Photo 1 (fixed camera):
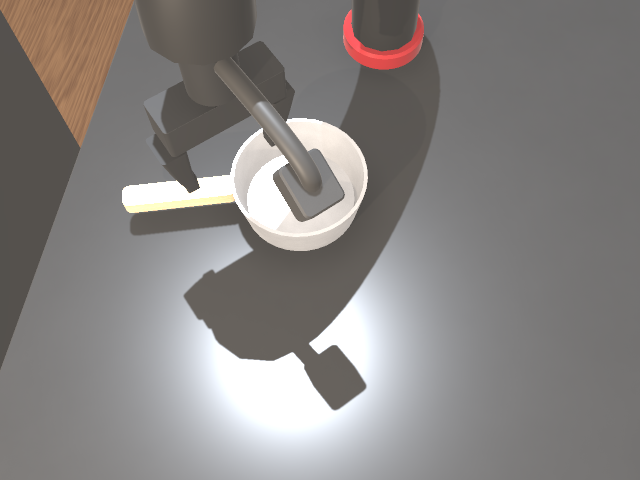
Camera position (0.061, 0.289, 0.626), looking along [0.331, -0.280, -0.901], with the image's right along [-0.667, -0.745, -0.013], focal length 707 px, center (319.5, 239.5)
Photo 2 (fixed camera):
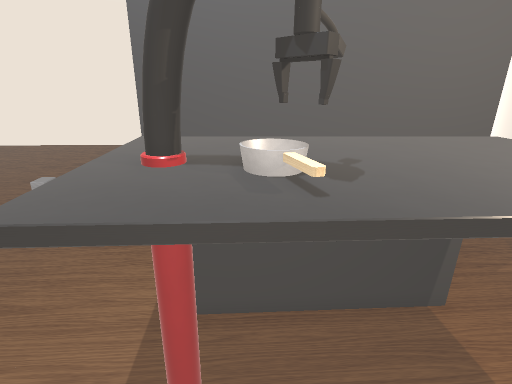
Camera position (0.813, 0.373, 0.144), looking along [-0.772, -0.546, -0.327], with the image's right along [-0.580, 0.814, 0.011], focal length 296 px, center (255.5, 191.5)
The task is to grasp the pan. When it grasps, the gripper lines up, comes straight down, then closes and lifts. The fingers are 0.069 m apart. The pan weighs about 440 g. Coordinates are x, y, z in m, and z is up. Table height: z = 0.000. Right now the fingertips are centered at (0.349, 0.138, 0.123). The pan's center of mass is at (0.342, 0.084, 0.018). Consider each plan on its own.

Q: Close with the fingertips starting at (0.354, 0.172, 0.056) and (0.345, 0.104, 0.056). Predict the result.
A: The fingers miss it, and close on air.

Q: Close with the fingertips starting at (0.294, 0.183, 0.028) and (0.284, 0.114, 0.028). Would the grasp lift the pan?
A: No

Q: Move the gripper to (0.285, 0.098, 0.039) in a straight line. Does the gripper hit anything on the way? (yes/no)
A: yes

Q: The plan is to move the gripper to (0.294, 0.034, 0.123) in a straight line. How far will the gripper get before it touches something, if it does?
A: All the way
